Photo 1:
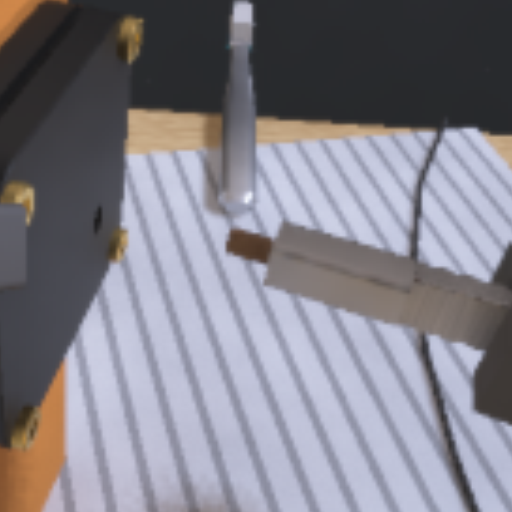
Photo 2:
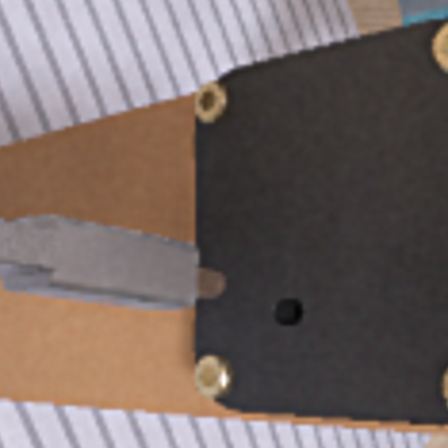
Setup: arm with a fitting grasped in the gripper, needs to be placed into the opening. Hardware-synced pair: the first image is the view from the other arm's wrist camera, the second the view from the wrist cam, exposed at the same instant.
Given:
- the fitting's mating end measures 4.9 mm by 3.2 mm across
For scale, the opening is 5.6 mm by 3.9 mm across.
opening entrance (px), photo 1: [98, 220]
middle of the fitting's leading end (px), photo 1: [228, 239]
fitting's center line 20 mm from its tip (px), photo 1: [350, 276]
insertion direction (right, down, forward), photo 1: [-0.95, -0.24, 0.19]
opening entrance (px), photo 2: [288, 312]
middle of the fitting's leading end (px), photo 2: [211, 284]
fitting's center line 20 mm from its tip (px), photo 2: [90, 263]
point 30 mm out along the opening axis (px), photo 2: [144, 302]
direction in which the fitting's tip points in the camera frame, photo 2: [0.78, 0.06, 0.63]
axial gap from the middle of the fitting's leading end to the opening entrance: 0.023 m
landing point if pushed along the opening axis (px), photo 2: [317, 294]
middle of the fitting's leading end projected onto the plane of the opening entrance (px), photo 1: [93, 205]
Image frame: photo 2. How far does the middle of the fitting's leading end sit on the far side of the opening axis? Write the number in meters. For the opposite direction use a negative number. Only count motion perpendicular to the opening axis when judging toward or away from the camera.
-0.005
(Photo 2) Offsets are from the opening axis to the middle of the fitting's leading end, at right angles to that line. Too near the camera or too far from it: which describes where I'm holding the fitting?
Too near the camera.
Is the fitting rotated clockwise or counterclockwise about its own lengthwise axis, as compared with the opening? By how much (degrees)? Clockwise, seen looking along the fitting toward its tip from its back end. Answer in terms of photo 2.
Can't tell exactly from this view: probably between 27° clockwise and 8° counterclockwise. I'd look again from closer, or from another side.
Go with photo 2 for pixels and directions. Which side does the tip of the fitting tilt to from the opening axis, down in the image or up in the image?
down
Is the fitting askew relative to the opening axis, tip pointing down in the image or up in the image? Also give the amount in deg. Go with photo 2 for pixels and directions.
3° down
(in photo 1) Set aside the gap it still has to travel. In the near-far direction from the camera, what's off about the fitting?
It's too near the camera.
